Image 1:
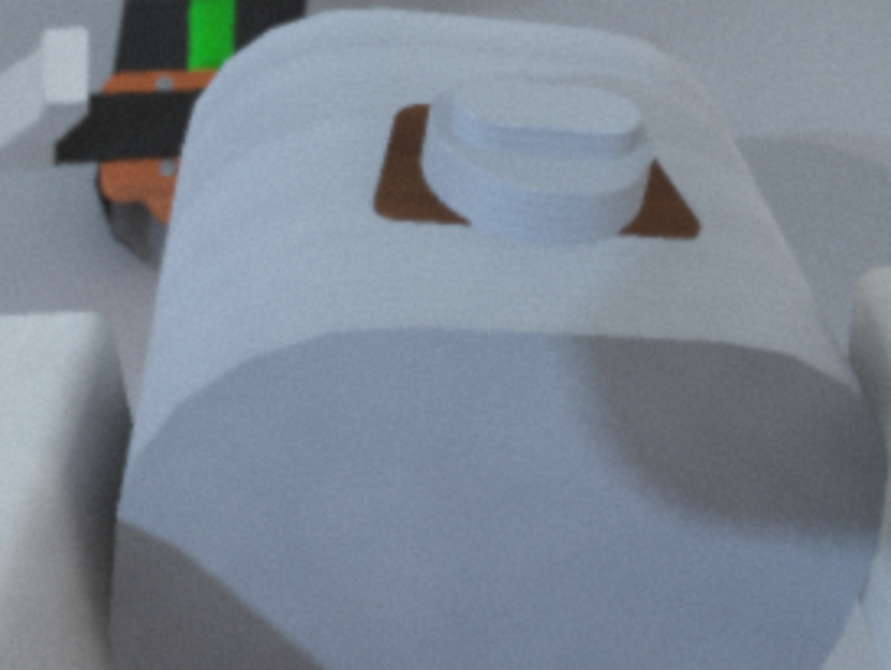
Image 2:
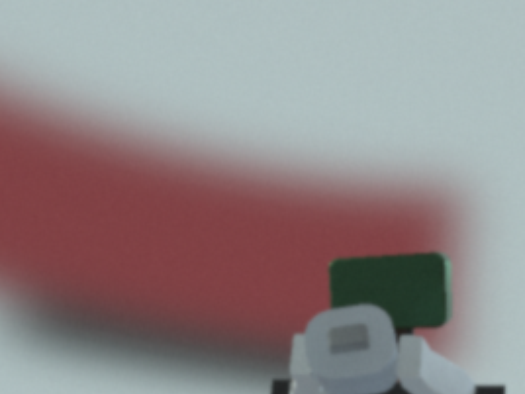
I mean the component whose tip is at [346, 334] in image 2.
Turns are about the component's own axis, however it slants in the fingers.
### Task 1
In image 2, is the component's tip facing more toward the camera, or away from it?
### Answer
toward
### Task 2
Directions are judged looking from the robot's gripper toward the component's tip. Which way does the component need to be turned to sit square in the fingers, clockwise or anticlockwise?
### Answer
anticlockwise
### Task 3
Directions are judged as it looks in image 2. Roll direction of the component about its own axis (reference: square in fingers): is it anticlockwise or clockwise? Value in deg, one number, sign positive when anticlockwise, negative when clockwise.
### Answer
12
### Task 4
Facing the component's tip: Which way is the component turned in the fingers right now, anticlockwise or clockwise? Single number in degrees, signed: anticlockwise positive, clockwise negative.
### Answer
12
